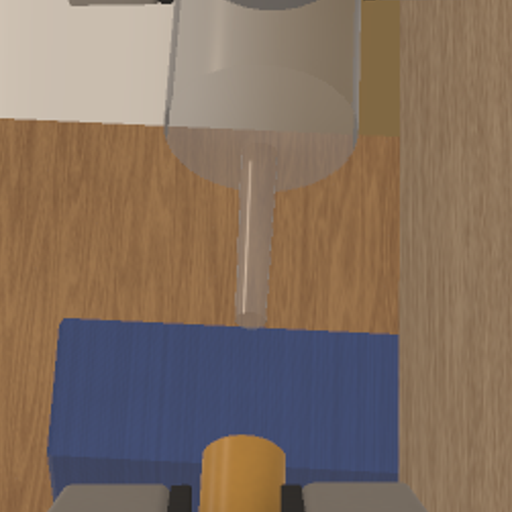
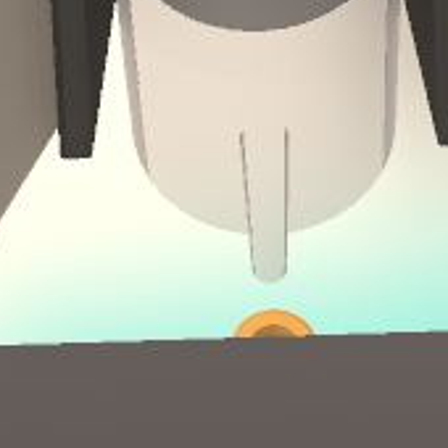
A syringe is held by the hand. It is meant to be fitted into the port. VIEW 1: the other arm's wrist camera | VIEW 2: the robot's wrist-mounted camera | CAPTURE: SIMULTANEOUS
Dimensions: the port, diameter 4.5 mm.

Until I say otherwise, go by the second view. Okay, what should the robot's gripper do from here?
It's lined up and straight, so guide it straight in.
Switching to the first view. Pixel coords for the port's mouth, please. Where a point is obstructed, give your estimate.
(244, 454)
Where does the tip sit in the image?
(250, 320)
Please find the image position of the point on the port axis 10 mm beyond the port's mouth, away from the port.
(249, 364)
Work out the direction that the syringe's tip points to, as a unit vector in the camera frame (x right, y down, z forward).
[-0.07, 0.87, -0.50]
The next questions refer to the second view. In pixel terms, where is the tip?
(269, 267)
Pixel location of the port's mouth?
(274, 347)
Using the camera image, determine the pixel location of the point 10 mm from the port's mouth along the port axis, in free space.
(271, 294)
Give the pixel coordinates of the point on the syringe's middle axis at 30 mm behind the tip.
(261, 72)
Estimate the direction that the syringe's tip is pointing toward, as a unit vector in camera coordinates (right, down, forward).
[0.06, 0.64, 0.77]
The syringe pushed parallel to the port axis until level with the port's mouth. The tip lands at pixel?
(273, 348)
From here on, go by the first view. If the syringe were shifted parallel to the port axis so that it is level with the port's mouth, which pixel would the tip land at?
(243, 453)
